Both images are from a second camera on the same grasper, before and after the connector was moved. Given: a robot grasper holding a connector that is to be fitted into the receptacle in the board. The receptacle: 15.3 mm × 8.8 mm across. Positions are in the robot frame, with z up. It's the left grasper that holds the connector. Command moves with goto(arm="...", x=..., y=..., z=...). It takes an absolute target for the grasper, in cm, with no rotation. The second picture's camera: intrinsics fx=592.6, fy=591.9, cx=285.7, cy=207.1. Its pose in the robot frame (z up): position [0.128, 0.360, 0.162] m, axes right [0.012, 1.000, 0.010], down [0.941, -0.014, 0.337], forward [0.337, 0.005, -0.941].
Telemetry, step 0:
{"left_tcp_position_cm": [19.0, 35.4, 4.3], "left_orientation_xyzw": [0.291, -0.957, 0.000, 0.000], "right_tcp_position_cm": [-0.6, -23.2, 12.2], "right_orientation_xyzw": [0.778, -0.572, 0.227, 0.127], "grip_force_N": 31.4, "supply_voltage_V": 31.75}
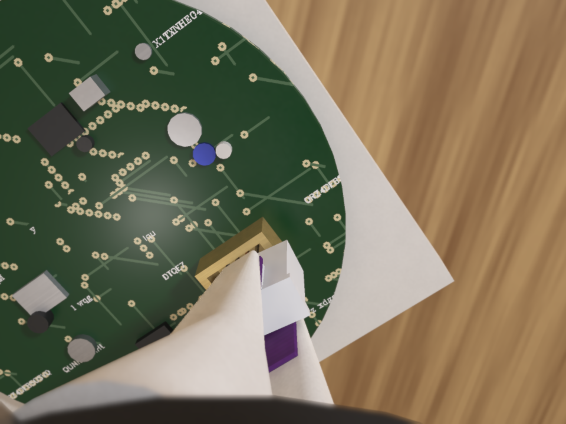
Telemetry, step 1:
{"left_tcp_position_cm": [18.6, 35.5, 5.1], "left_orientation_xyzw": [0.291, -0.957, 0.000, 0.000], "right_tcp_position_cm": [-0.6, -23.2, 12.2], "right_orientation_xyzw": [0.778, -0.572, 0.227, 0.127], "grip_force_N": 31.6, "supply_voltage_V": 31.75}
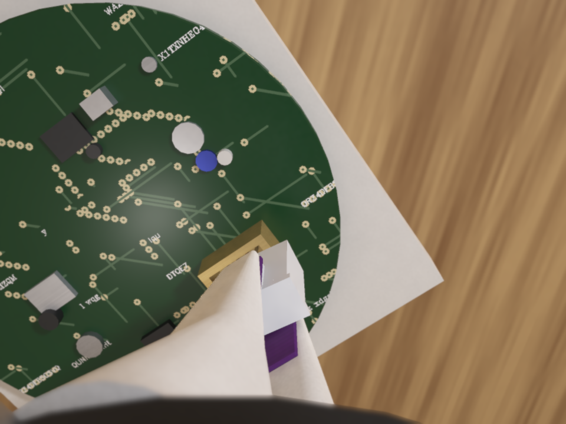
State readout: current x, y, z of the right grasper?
[-0.6, -23.2, 12.2]
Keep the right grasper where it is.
goto(arm="right", x=-0.6, y=-23.2, z=12.2)
